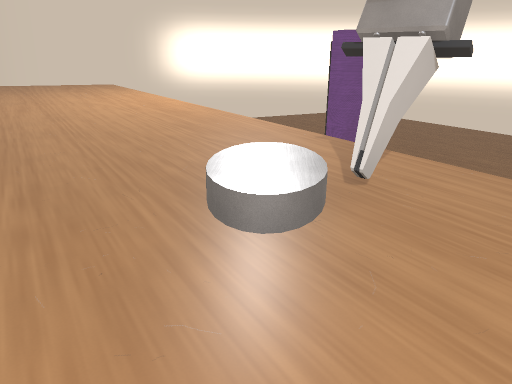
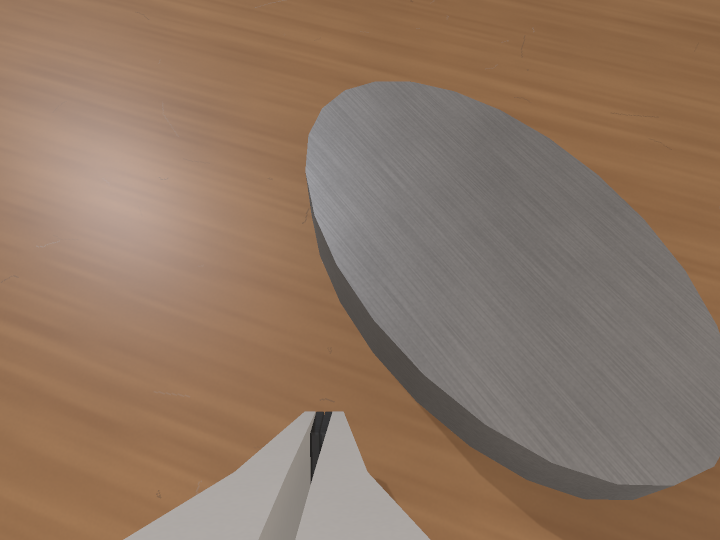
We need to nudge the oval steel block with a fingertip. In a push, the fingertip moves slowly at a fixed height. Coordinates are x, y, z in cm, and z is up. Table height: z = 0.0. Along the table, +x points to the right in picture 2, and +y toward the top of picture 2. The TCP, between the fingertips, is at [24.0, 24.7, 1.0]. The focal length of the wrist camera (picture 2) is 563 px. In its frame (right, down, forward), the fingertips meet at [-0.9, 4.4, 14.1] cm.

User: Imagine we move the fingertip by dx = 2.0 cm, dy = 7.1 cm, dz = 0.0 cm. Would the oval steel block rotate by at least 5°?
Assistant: Yes.

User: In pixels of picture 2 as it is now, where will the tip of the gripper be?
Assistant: [396, 213]

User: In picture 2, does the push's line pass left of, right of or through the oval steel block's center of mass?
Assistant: Left of it
